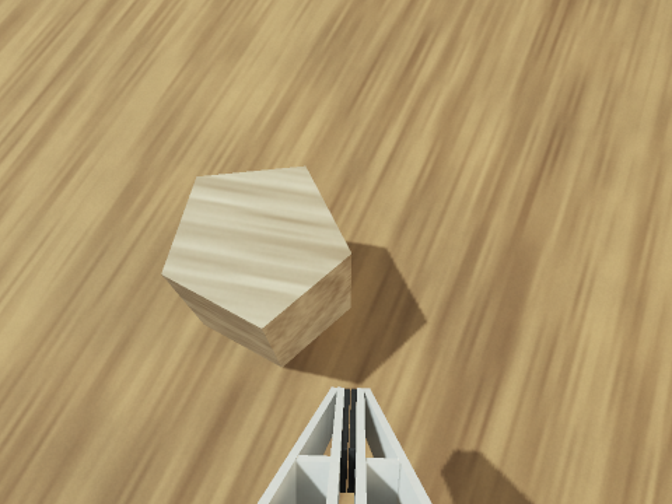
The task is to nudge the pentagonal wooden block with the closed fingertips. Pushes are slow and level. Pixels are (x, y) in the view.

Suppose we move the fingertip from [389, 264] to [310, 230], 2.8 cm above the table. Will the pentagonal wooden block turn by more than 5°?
Yes

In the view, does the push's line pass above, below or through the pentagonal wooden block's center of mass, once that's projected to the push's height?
Above it
